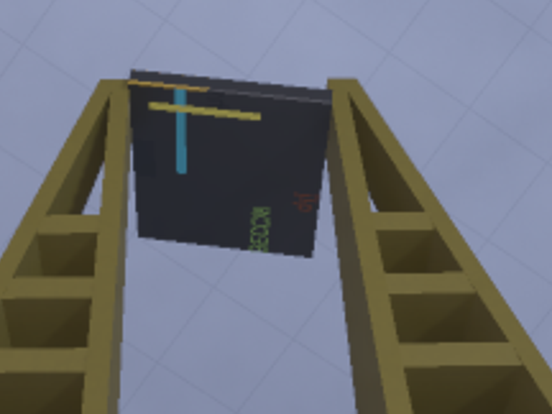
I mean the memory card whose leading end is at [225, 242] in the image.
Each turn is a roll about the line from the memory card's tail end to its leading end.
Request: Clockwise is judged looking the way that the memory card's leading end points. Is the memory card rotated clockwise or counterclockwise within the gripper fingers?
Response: clockwise
